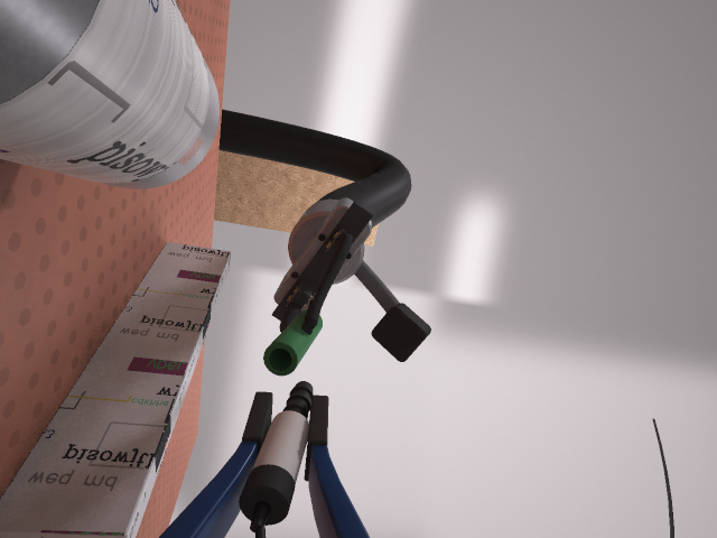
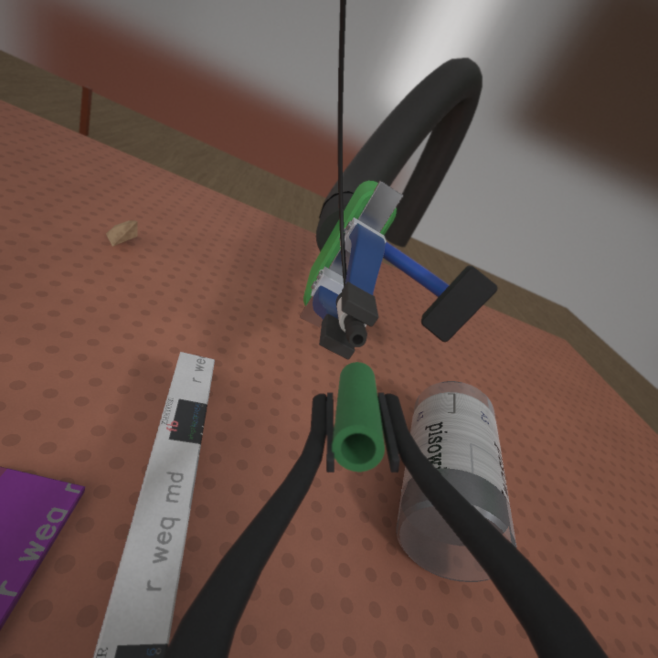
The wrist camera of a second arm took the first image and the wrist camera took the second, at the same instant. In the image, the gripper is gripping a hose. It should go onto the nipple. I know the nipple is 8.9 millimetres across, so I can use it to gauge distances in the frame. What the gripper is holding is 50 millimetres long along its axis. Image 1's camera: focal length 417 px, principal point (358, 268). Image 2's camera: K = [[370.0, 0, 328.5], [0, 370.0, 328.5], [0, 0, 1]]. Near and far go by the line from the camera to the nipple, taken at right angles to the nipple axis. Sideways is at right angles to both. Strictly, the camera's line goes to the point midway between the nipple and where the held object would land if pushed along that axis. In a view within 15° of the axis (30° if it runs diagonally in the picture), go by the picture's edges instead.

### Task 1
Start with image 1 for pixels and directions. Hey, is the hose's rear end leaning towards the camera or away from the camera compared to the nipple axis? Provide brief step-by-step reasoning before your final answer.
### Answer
Leading end at (280, 359)
30 mm back along its center line: (299, 335)
If it were straight, that would be at (296, 326)
The difference has a component of 6.9 px away from the camera
At about 1.92 px/mm, that's 6.9 / 1.92 = 3.6 mm
Its rear end leans asin(3.6 / 30) = 7° that way, so its leading end points towards the camera
Answer: away

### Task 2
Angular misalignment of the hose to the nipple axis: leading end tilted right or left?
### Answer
left

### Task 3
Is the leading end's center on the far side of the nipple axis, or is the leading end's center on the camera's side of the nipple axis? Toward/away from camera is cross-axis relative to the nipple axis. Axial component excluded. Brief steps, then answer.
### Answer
Image 1: leading end at (280, 359), nipple at (304, 389)
Image 2: leading end at (357, 378), nipple at (357, 339)
Let g be the gap along the axis, d the offset away from image 1's camera, and s the offset to the right in image 1
s ≈ -12.8 mm
In image 1 it looks 7.7 mm out along the axis: 0.59 g - 0.81 d - 0.05 s = 7.7
In image 2 it looks -4.0 mm across the axis (right is positive): -0.88 d + 0.48 s = -4.0
Solving: g = 8.6 mm, d = -2.4 mm
Answer: camera's side

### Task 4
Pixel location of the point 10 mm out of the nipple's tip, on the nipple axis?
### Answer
(309, 374)

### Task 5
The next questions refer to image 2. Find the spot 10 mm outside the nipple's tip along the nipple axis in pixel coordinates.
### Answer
(360, 349)

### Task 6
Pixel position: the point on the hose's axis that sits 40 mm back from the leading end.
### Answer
(358, 429)

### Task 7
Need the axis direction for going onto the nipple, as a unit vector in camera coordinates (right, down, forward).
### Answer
[-0.03, -0.36, 0.93]

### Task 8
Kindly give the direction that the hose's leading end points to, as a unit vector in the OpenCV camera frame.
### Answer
[0.07, -0.24, 0.97]

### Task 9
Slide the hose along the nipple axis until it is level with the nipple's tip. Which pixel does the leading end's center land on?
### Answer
(355, 368)

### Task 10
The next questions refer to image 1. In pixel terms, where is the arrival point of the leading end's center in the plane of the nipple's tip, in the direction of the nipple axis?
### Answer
(274, 371)

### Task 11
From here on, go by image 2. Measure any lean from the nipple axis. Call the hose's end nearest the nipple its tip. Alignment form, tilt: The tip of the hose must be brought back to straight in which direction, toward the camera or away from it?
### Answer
The tip must be brought back 8° toward the camera.

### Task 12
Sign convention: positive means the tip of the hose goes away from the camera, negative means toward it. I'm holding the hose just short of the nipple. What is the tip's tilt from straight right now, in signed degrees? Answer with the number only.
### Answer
8

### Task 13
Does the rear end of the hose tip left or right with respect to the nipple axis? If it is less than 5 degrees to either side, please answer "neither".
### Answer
neither

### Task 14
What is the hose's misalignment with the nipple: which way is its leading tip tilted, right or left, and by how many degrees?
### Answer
Right, 4 degrees
